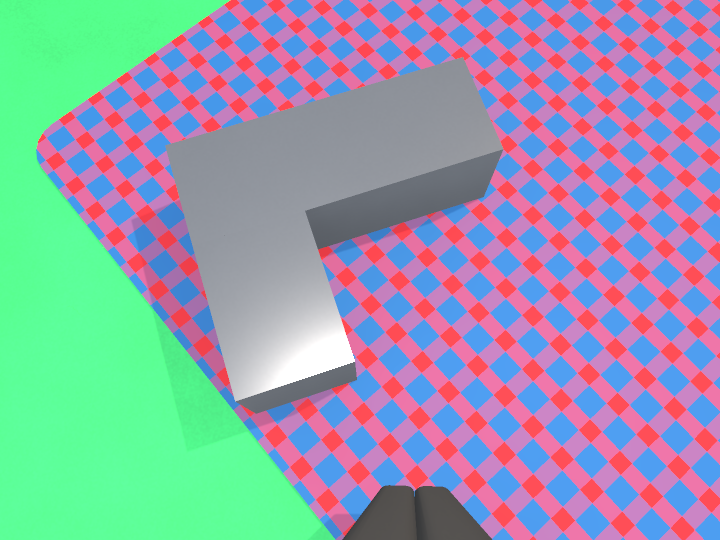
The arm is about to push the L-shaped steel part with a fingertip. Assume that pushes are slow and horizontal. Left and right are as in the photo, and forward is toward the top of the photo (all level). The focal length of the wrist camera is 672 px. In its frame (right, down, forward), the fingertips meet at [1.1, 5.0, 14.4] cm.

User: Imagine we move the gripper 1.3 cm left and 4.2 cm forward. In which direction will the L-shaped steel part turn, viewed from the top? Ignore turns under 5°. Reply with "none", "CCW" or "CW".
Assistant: none

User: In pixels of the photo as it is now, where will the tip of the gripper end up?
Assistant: [352, 315]

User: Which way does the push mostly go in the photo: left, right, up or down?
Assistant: up

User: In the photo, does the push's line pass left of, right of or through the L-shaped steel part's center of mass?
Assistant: Through it
